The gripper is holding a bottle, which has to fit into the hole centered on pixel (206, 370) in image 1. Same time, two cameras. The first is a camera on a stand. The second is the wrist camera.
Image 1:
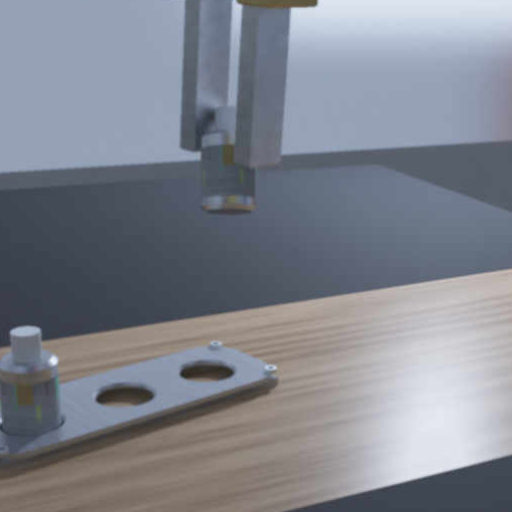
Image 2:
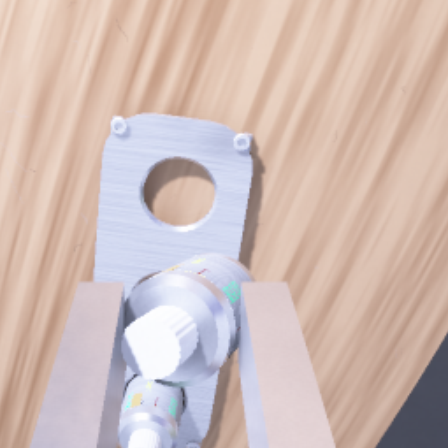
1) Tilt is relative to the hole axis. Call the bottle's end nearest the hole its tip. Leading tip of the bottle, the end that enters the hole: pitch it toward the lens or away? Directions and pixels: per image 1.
Away
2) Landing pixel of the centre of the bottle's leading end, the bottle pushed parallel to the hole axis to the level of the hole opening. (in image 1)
x=230, y=379
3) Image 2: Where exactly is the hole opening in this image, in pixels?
x=178, y=194
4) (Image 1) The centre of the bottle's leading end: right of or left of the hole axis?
right
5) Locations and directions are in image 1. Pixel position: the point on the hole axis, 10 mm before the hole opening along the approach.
x=206, y=351
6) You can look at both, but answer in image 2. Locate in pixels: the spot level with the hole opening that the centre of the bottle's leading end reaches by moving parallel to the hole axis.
x=223, y=196
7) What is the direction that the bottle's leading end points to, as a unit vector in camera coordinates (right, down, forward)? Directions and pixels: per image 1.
[0.00, 1.00, -0.07]
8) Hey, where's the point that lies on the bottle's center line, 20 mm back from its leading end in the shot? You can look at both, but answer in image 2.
x=192, y=317
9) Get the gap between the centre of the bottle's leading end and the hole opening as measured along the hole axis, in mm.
83.4
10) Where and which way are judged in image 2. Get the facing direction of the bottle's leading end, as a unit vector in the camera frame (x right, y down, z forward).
[0.32, -0.19, 0.93]
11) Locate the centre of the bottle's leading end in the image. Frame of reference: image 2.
x=215, y=299
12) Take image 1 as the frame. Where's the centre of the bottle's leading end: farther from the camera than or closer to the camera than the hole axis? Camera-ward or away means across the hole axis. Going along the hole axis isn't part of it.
closer
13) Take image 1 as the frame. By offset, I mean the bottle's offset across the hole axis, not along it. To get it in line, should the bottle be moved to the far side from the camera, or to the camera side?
To the far side from the camera, 12.7 mm.
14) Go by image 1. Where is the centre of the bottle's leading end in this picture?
x=228, y=211
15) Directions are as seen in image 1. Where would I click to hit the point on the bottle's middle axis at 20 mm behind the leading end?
x=228, y=168
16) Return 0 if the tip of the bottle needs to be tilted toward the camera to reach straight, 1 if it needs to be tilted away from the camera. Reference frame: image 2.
0
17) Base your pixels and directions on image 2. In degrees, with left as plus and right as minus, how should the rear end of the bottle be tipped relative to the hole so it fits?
-16°
